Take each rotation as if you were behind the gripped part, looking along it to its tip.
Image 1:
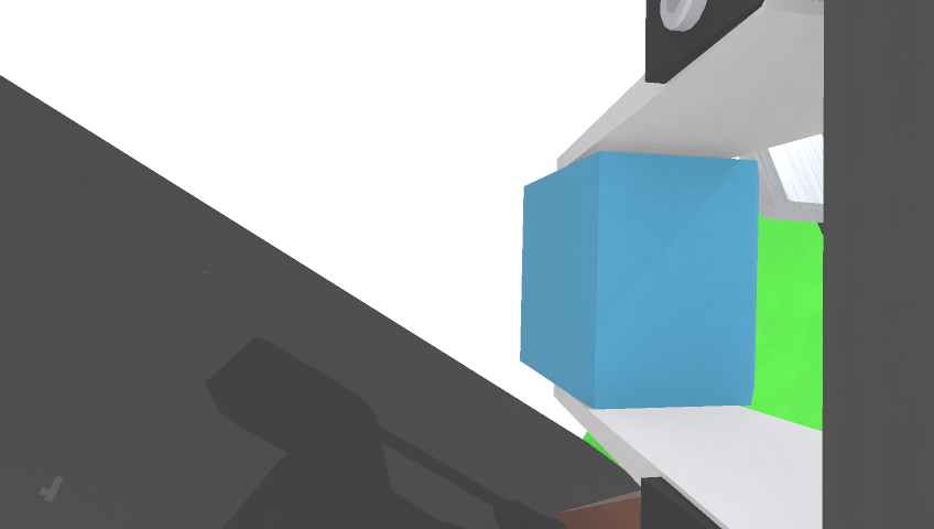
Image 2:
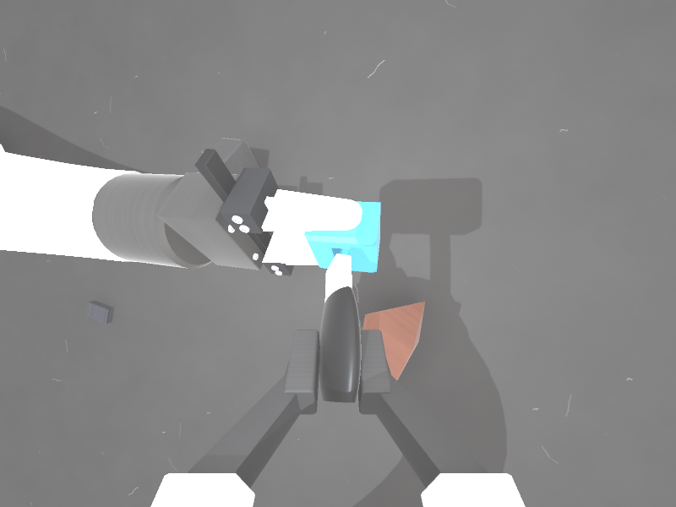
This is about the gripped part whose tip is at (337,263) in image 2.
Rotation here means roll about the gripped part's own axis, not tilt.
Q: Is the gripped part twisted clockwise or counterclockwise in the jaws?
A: Clockwise
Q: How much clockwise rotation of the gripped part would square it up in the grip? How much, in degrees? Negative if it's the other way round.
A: -17
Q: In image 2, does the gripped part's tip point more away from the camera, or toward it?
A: Away
